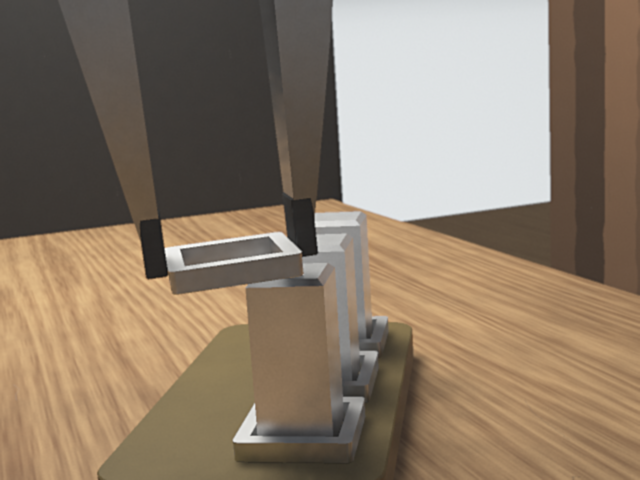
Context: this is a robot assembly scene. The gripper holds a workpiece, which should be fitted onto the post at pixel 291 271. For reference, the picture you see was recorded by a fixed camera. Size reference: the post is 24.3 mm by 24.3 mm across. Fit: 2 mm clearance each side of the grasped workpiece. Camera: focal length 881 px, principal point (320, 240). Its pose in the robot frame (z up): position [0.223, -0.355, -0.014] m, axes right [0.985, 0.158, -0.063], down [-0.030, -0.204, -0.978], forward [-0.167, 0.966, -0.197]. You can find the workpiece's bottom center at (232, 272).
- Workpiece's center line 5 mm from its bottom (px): (230, 256)
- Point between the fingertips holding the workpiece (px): (231, 261)
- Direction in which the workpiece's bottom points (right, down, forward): [0.10, 0.98, 0.19]
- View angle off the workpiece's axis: 78 deg
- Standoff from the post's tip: 4.1 mm
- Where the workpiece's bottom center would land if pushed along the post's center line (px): (233, 285)
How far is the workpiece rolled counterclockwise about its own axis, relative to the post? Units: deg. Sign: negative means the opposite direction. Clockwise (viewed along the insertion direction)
21
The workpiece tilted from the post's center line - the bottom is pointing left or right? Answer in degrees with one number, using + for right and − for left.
2
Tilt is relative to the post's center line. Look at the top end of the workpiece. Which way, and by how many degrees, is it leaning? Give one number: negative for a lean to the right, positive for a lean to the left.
+2°
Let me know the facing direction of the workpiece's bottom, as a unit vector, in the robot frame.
[0.04, 0.00, -1.00]
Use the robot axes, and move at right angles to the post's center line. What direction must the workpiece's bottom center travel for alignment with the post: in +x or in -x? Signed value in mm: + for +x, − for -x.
14.5
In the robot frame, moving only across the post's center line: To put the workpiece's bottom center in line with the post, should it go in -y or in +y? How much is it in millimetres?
16.8 mm +y
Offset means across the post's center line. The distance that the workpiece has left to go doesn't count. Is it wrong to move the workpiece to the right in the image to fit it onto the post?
No
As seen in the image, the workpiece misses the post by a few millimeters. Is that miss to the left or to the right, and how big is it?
To the left, 18.1 mm
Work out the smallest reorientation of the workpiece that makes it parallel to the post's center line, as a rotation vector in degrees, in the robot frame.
[0, 2, 0]
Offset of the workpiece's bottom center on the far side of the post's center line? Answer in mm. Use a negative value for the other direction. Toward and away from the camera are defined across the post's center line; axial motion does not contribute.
-12.8
